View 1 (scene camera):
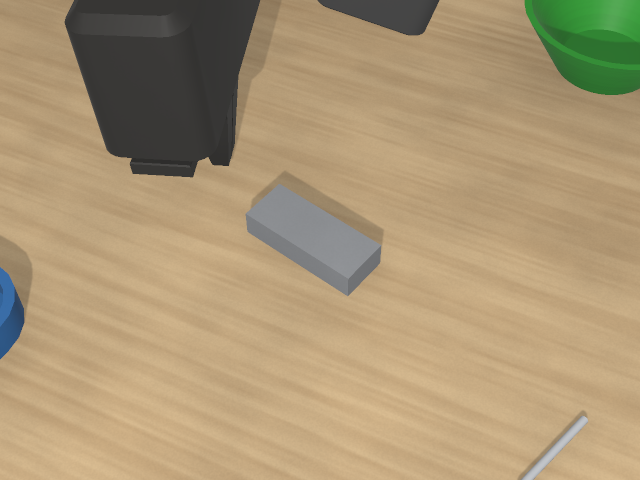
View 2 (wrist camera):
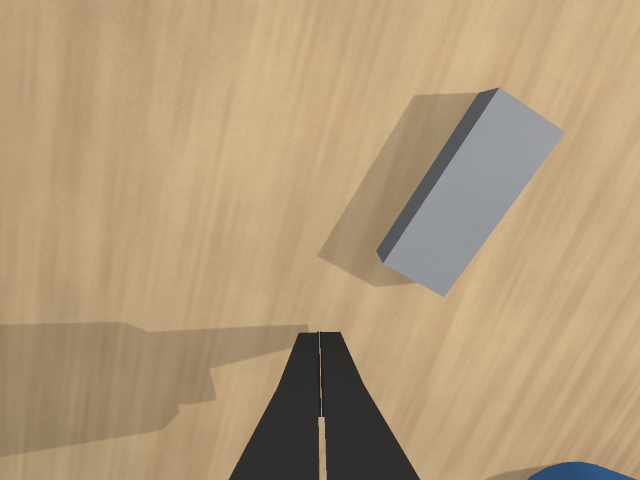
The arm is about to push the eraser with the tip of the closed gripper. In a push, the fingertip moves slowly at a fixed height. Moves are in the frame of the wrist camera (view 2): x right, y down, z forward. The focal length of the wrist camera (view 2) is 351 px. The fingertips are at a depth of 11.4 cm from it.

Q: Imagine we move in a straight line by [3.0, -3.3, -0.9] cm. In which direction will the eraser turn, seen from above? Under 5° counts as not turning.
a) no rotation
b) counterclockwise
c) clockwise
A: a
